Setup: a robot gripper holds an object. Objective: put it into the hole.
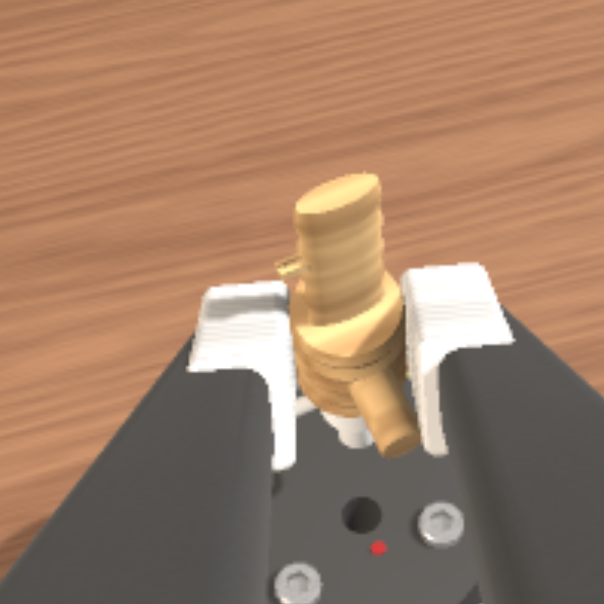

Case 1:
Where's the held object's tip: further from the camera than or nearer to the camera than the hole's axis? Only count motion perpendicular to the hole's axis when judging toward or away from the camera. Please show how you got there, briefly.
Tip at [357, 431], hole at [361, 514]
Gap along the axis ≈ 16.0 mm
Pushed straight in, it lands at [360, 487]
Its miss has a component of 27.7 px further from the camera
Scale that way ≈ 6.42 px/mm
Offset = 27.7 / 6.42 = 4.3 mm
Final answer: further

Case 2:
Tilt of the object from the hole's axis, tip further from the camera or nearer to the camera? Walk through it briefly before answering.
Tip at [357, 431]
50 mm back along its center line: [341, 242]
If it were straight, that would be at [346, 196]
The difference has a component of 43.9 px nearer to the camera
At about 7.46 px/mm, that's 43.9 / 7.46 = 5.9 mm
Its tail end leans asin(5.9 / 50) = 7° that way, so its tip points further from the camera
Final answer: further

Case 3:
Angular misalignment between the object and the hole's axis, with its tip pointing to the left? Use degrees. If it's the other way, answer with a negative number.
-1
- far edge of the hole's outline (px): [360, 496]
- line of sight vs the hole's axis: 26°
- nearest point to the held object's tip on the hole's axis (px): [358, 459]
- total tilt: 7°
